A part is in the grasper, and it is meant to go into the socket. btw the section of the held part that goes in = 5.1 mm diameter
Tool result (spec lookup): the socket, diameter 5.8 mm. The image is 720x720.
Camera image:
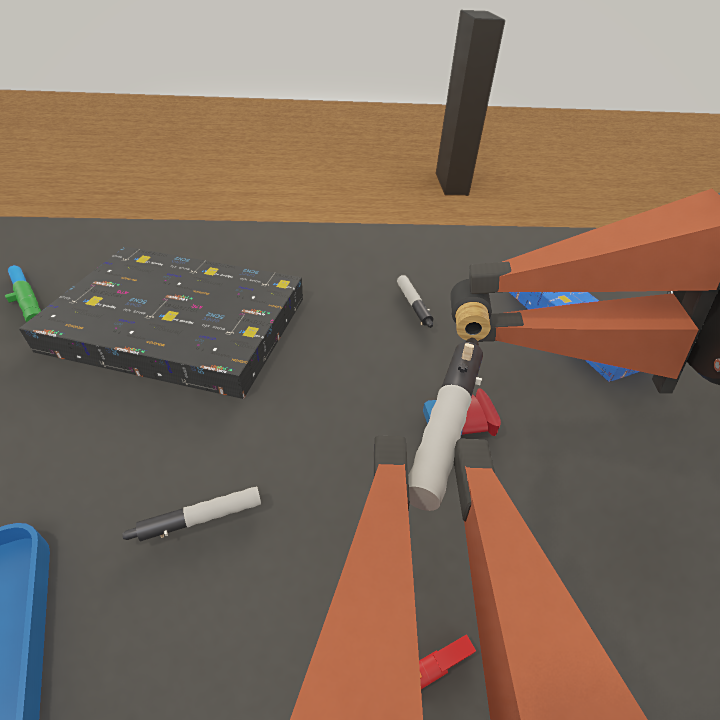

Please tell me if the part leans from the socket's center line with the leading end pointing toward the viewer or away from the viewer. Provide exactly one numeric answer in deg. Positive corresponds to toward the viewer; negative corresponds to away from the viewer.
-5

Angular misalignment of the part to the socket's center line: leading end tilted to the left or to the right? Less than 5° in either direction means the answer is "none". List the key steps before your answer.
Leading end at [472, 341]
50 mm back along its center line: [441, 437]
If it were straight, that would be at [485, 449]
The difference has a component of 41.8 px to the left
At about 3.4 px/mm, that's 41.8 / 3.4 = 12.3 mm
Its tail end leans asin(12.3 / 50) = 14° that way, so its leading end points to the right
Answer: right

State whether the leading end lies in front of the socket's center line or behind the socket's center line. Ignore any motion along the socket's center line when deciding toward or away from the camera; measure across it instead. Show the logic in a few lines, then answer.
Leading end at [472, 341], socket at [473, 328]
Gap along the axis ≈ 4.0 mm
Pushed straight in, it lands at [472, 334]
Its miss has a component of 5.6 px away from the viewer
Scale that way ≈ 2.01 px/mm
Offset = 5.6 / 2.01 = 2.8 mm
Answer: behind
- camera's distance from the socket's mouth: 17.8 cm
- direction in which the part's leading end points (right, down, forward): [0.36, -0.61, 0.70]
